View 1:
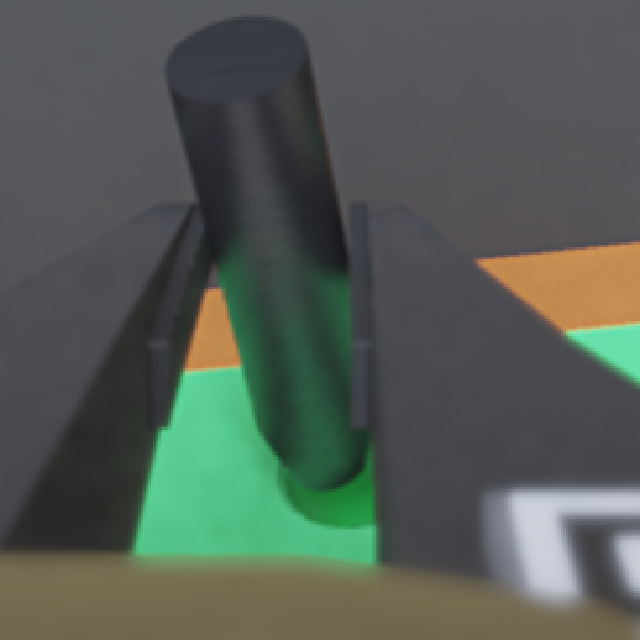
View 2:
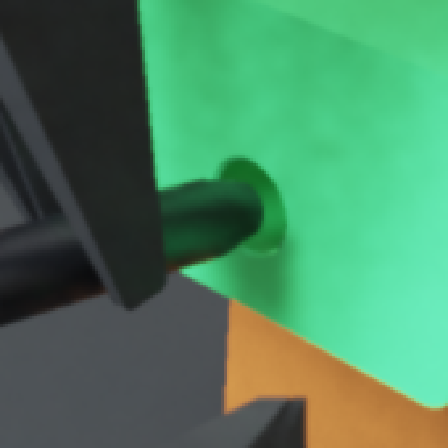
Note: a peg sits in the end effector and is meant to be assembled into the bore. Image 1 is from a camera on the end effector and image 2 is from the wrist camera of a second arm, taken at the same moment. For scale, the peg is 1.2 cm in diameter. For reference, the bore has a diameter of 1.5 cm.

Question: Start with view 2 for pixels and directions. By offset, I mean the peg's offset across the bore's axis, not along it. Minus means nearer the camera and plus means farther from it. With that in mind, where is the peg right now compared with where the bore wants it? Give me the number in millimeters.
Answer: -3 mm

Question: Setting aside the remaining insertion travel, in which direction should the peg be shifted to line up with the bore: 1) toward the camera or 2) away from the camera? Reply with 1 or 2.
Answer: 2

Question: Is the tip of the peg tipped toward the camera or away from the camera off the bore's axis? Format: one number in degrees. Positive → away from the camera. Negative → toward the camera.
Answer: 4

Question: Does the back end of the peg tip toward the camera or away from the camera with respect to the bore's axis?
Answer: toward

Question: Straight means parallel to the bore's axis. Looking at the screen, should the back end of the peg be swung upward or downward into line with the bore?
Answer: downward

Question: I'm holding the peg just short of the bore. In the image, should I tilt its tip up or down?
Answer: Up

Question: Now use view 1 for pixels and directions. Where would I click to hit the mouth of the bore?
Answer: (357,467)

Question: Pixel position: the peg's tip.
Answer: (327,456)

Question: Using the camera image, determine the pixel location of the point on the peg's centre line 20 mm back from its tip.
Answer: (293,309)

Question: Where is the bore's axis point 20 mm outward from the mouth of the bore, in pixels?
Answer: (328,308)

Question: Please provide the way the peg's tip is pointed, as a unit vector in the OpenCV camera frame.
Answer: [0.15, 0.83, 0.53]

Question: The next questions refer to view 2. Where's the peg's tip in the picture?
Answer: (243,208)

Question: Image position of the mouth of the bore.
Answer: (248,207)

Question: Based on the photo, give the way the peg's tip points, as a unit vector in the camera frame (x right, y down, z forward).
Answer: [0.58, -0.19, 0.80]

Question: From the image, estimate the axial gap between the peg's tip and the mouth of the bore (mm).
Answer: 4

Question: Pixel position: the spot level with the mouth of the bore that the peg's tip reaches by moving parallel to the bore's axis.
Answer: (260,202)

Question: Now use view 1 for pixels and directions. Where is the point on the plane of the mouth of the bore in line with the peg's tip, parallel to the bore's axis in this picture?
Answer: (332,483)

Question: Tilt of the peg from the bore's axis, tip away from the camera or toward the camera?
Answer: away

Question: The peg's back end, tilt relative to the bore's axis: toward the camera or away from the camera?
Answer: toward
